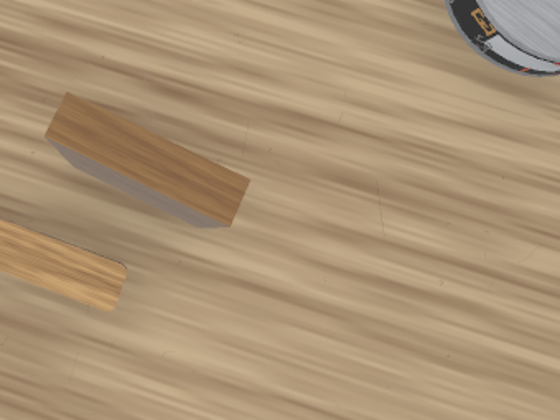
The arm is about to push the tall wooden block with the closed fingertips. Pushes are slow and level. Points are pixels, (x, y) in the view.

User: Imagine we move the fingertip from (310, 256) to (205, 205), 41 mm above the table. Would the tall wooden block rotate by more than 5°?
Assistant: No
